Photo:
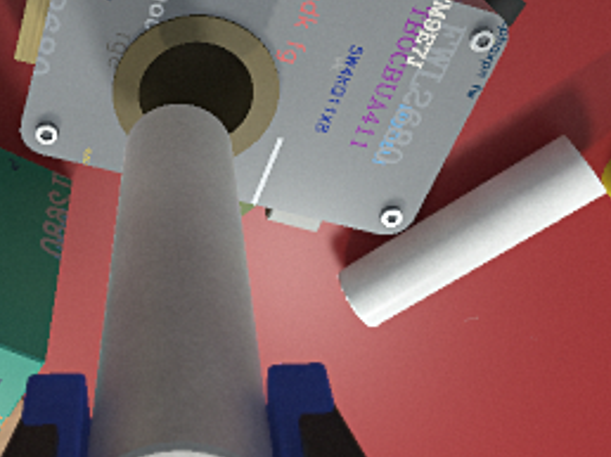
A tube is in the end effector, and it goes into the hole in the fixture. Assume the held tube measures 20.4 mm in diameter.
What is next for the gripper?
Swing the tube's rear end 3.8° away from the camera, pivoting on its leading end. Move the tube 4.3 mm right and 5.9 mm toward the camera. Then guide it straight in.
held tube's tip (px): [178, 153]
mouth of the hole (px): [196, 94]
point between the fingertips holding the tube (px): [178, 411]
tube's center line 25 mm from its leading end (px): [178, 224]
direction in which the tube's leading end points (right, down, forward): [0.00, -0.43, 0.90]
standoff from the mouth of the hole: 11.8 mm
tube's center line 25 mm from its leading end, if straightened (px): [183, 232]
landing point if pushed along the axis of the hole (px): [176, 122]
